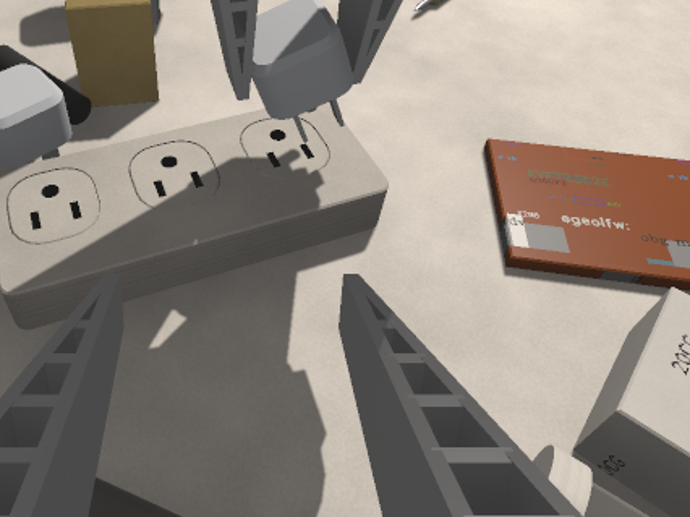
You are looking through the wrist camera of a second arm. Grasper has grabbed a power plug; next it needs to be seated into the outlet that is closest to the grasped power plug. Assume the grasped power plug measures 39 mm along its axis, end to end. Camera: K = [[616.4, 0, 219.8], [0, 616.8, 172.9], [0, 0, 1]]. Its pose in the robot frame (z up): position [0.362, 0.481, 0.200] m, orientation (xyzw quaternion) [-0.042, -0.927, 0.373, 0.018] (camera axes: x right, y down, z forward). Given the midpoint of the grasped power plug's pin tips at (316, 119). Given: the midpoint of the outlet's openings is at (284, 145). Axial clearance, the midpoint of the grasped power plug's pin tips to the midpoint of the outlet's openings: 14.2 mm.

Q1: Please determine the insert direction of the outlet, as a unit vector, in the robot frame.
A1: [0.00, 0.00, -1.00]

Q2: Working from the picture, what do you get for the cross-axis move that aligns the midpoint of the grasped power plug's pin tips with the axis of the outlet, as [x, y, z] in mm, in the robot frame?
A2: [9.3, -2.8, 0.0]

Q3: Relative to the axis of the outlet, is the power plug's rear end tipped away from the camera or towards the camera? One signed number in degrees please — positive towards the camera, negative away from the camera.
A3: 7

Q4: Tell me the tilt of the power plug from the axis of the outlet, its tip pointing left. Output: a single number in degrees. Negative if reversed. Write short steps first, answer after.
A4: Tip at (316, 119)
30 mm back along its center line: (291, 52)
If it were straight, that would be at (327, 43)
The difference has a component of 34.6 px left
At about 3.35 px/mm, that's 34.6 / 3.35 = 10.3 mm
Its rear end leans asin(10.3 / 30) = 20° that way, so its tip points right
=> -20

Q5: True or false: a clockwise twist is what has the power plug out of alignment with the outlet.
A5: True

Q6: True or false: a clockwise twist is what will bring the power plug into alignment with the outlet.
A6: False

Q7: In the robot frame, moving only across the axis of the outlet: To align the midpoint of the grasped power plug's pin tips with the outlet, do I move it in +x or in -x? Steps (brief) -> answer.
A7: Move right ≈ -9.7 mm, along [-0.96, 0.26, 0.00]
Move away from the camera ≈ 0.3 mm, along [-0.26, -0.96, 0.00]
x: -9.7 × -0.96 + 0.3 × -0.26 = 9.2 mm
=> +x

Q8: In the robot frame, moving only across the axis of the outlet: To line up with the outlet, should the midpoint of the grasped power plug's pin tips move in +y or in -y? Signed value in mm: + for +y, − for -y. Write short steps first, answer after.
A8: Move right ≈ -9.7 mm, along [-0.96, 0.26, 0.00]
Move away from the camera ≈ 0.3 mm, along [-0.26, -0.96, 0.00]
y: -9.7 × 0.26 + 0.3 × -0.96 = -2.8 mm
=> -2.8

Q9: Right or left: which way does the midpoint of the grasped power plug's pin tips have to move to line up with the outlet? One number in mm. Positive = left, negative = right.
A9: 9.7
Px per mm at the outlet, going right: 2.8
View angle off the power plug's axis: 46°
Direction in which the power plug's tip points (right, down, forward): [0.36, 0.61, 0.71]
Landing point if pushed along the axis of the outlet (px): (311, 149)
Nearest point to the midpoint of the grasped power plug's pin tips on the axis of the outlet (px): (287, 115)
